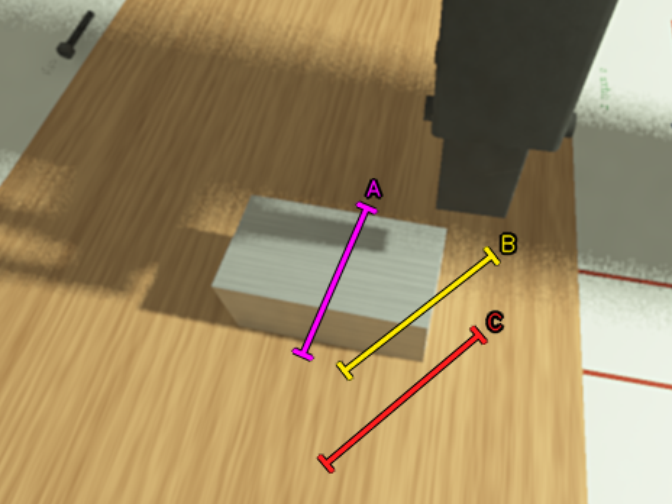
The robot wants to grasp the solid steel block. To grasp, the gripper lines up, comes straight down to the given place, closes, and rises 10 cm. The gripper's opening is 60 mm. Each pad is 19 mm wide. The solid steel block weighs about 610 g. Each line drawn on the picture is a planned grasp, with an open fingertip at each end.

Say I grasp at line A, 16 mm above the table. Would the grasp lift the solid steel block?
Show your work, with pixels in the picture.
Open fingertips: (302, 354) and (366, 207)
Way in: clear.
The fingers overlap it by 16 mm from their tips.
Width at the pads: 36 mm
Once gripped, the pads press on it about 5° from head-on.
Weight: about 610 g
Center of mass: (338, 279), 1 mm horizontally from the middle of where it's gripped
The pads can hold that.
Answer: Yes.
